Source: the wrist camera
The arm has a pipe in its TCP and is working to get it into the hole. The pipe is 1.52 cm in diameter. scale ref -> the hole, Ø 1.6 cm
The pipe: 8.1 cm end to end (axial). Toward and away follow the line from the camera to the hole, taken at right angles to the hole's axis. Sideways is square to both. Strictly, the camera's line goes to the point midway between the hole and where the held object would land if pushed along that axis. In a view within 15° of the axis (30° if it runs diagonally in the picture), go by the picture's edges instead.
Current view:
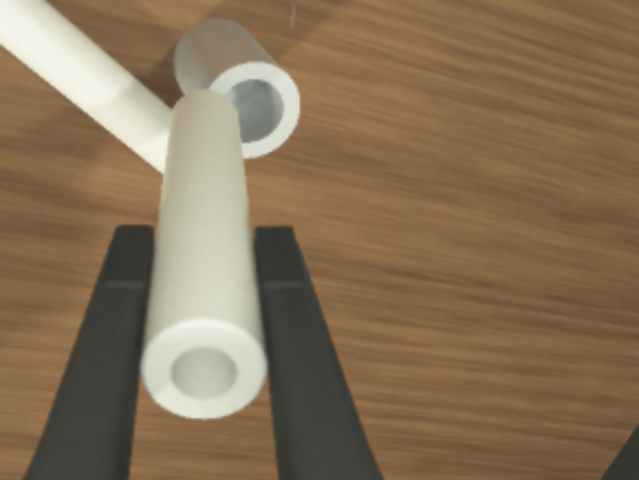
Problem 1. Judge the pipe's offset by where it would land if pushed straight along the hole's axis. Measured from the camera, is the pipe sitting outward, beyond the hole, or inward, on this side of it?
Inward
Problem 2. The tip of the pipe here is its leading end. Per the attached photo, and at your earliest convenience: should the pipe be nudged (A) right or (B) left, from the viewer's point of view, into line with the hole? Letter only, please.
A
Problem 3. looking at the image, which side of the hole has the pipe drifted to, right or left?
left
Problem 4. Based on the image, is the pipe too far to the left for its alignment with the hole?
Yes
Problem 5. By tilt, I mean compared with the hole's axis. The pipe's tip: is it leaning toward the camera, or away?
away
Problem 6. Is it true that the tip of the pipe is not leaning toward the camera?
Yes
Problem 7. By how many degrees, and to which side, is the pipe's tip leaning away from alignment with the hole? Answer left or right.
10 degrees, right
